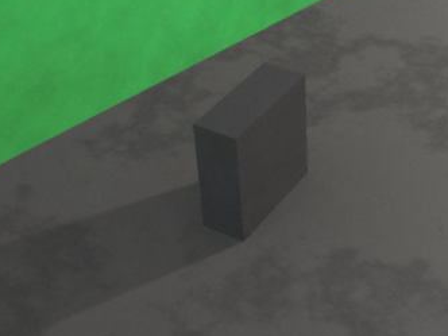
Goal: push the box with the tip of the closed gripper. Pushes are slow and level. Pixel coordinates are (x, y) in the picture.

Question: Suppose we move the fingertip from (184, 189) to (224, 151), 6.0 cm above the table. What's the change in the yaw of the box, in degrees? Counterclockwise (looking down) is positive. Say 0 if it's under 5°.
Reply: 0
